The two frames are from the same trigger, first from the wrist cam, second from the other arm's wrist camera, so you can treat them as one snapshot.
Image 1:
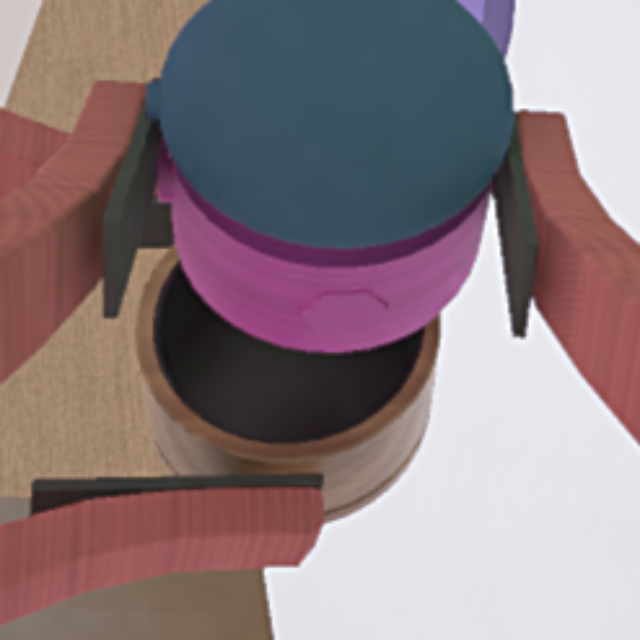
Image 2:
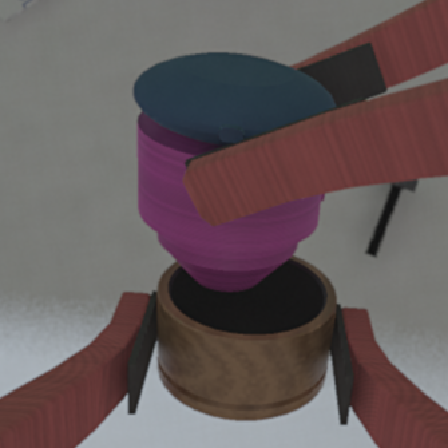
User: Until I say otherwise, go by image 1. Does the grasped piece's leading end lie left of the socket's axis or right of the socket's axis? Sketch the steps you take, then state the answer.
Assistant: Tip at (325, 281), socket at (290, 319)
Gap along the axis ≈ 0.5 mm
Pushed straight in, it lands at (325, 283)
Its miss has a component of 34.8 px right
Scale that way ≈ 7.34 px/mm
Offset = 34.8 / 7.34 = 4.7 mm
Answer: Right
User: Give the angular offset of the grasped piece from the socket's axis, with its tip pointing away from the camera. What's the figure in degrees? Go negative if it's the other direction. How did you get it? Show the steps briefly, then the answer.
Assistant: If it were straight, the grasped piece would be seen about 31° from end-on
It's seen about 31° from end-on
Its back end leans 31 - 31 = 0°
Answer: 0
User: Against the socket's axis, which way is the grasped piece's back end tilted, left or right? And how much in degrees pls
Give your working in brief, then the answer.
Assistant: Tip at (325, 281)
30 mm back along its center line: (335, 156)
If it were straight, that would be at (328, 155)
The difference has a component of 7.0 px right
At about 8.14 px/mm, that's 7.0 / 8.14 = 0.9 mm
Its back end leans asin(0.9 / 30) = 2° that way, so its tip points left
Answer: Right, 2°
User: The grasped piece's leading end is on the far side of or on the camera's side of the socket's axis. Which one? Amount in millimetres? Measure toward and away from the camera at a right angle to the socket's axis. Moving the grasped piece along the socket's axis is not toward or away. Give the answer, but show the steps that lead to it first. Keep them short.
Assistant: Image 1: tip at (325, 281), socket at (290, 319)
Image 2: tip at (226, 274), socket at (248, 289)
Let g be the gap along the axis, d the offset away from image 1's camera, and s the offset to the right in image 1
s ≈ 4.7 mm
In image 1 it looks 5.1 mm out along the axis: 0.5 g + 0.87 d - 0.02 s = 5.1
In image 2 it looks 3.1 mm out along the axis: 0.85 g + 0.03 d + 0.53 s = 3.1
Solving: g = 0.5 mm, d = 5.7 mm
Answer: Far side, 5.7 mm
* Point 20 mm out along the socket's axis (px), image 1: (289, 240)
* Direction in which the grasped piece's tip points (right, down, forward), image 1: [-0.15, 0.61, 0.77]
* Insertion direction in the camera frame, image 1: [-0.13, 0.62, 0.78]
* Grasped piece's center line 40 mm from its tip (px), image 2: (236, 108)
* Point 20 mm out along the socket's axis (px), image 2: (254, 211)
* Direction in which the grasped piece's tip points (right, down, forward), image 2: [-0.14, 0.84, 0.52]
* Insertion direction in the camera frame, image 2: [-0.14, 0.82, 0.55]
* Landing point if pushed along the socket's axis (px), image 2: (226, 275)
